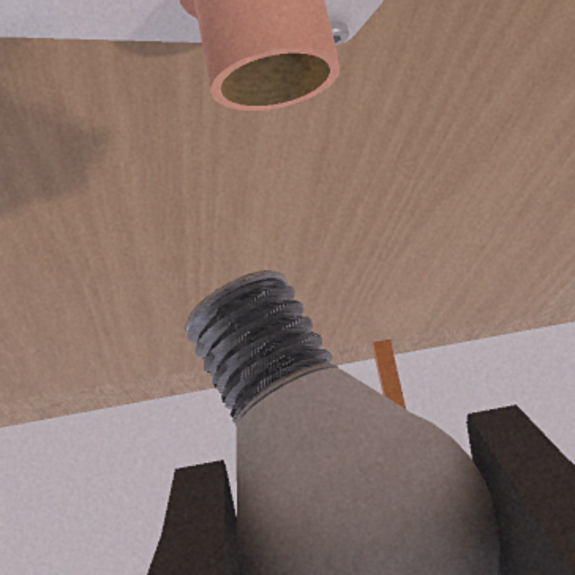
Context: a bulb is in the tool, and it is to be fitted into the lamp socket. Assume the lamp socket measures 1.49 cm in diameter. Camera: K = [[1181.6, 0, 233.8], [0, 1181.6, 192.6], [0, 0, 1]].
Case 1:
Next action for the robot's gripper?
Swing the bulb's back end 18.0° left and 6.1° away from the camera, pivoting on its leading end. Shift the bulb 10.4 mm right and 7.6 mm away from the camera. Then push it straight in.
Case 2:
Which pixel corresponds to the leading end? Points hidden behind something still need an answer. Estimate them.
[234, 302]
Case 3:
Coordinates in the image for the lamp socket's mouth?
[275, 80]
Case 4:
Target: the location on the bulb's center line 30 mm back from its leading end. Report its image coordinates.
[361, 529]
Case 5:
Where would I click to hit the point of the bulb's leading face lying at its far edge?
[241, 321]
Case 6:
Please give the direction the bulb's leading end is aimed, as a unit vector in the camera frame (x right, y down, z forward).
[-0.46, -0.77, 0.44]
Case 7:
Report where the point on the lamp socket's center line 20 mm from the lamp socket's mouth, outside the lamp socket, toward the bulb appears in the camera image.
[304, 218]
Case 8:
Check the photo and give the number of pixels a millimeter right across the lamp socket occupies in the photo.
7.5
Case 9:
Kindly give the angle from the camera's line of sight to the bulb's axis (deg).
68.5°
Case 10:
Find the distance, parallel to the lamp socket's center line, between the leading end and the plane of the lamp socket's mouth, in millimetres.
31.3 mm
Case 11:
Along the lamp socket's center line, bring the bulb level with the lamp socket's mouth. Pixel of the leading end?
[192, 70]
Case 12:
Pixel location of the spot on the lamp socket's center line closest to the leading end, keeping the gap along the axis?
[321, 302]
